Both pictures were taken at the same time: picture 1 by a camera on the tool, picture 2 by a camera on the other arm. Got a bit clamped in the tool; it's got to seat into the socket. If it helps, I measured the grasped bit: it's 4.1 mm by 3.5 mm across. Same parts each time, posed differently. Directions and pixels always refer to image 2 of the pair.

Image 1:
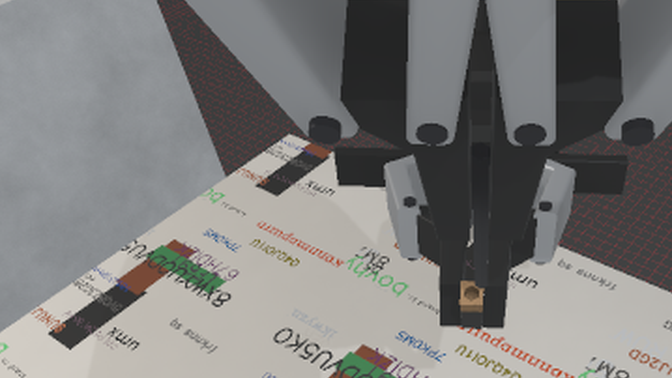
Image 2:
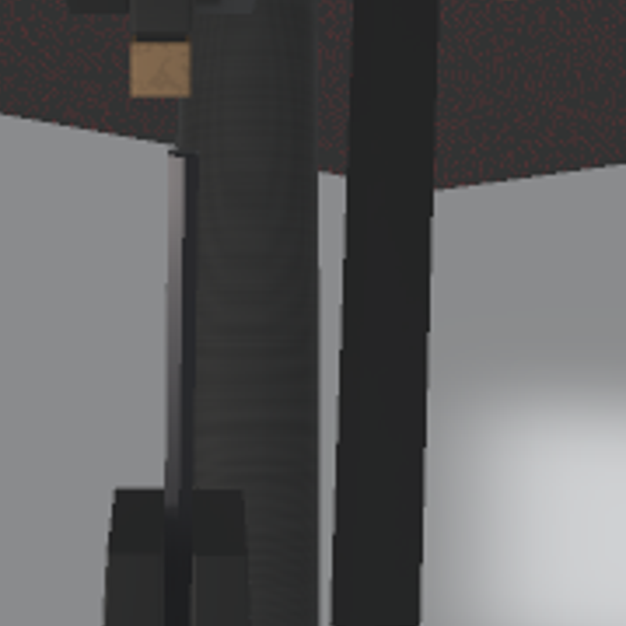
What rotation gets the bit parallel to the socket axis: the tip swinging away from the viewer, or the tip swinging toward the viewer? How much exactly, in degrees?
1° away

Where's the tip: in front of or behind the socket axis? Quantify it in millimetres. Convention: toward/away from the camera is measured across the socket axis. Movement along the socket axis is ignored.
0.6 mm in front

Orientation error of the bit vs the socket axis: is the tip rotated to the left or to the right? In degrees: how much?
0°

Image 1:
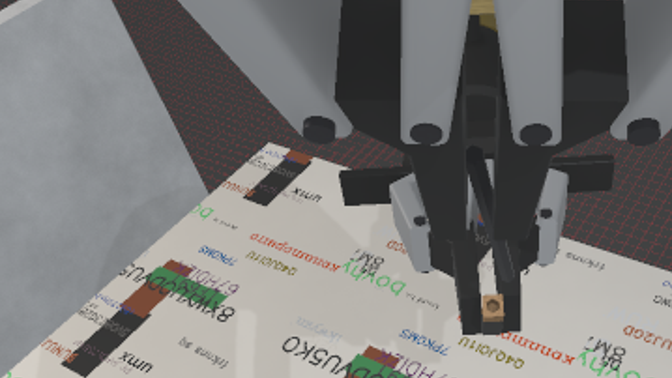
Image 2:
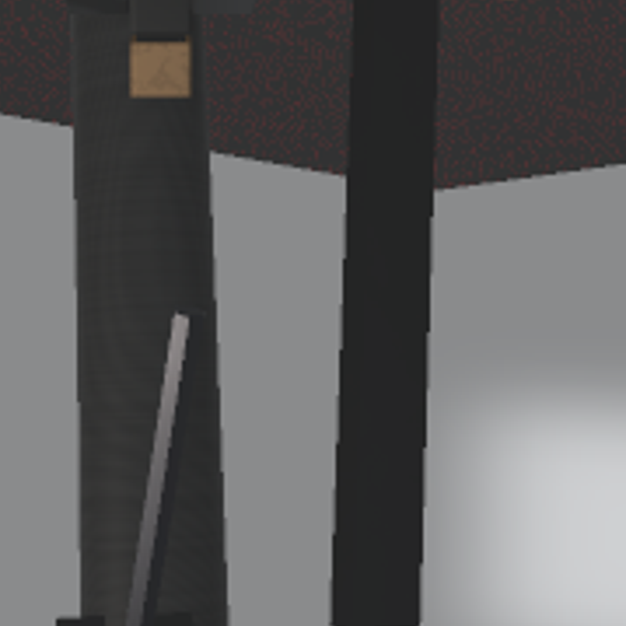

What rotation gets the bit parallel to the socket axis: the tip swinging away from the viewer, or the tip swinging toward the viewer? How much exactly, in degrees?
0°

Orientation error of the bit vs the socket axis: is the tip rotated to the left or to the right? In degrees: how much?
8° right

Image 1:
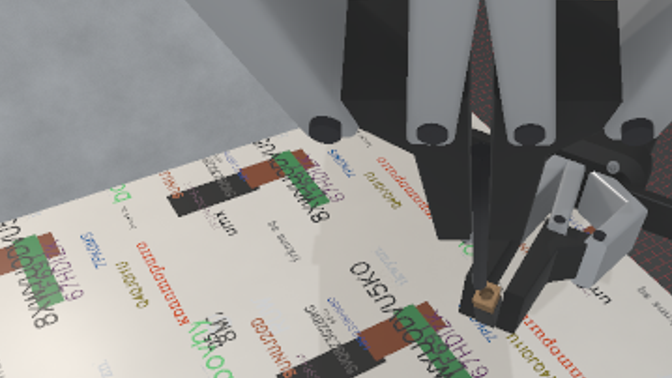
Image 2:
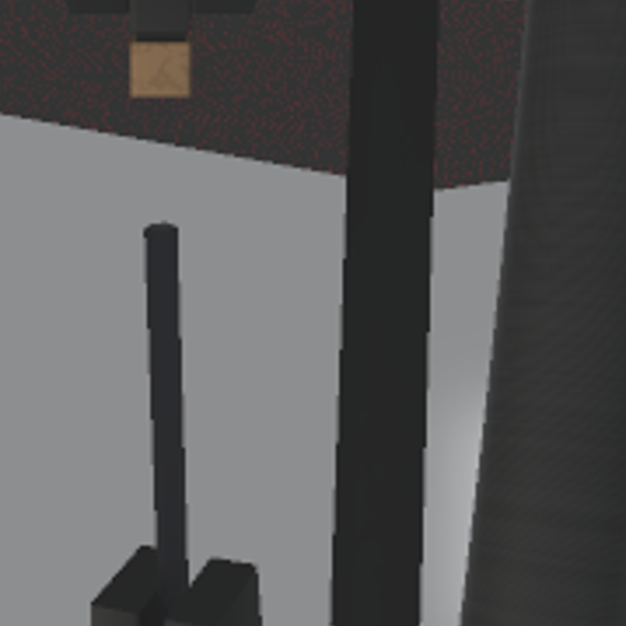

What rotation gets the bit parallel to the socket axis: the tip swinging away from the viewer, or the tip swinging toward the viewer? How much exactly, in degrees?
3° toward

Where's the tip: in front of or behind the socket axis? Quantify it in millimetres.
3.3 mm behind

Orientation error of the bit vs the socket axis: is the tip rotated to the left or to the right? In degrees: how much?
2° left

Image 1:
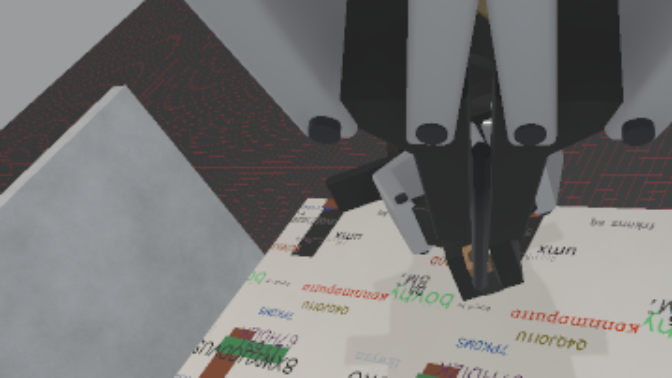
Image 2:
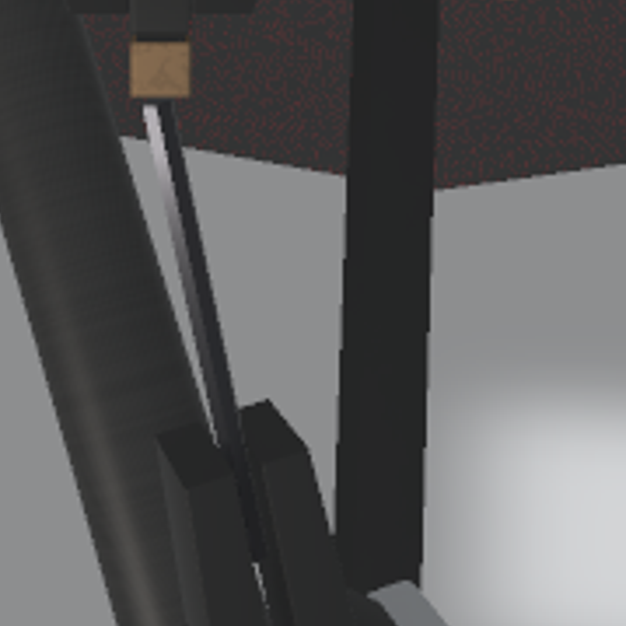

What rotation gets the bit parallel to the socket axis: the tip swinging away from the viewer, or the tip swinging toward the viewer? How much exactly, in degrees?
3° away

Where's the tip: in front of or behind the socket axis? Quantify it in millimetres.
10.2 mm behind

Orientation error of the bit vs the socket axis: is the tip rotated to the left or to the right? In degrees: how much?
12° left

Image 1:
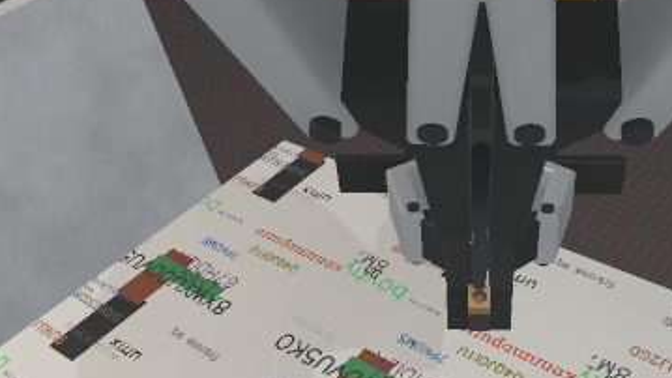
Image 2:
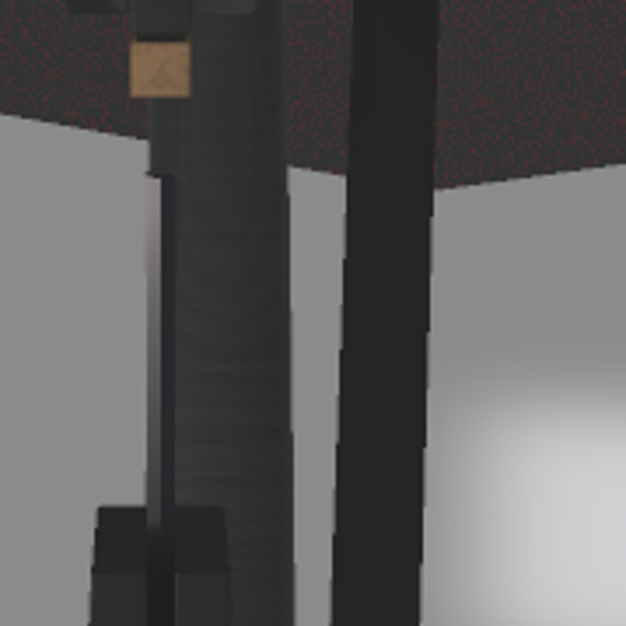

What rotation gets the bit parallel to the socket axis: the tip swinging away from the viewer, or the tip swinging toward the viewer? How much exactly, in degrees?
0°

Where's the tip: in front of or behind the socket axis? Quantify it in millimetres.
0.0 mm

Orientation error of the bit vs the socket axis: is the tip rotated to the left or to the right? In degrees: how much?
0°
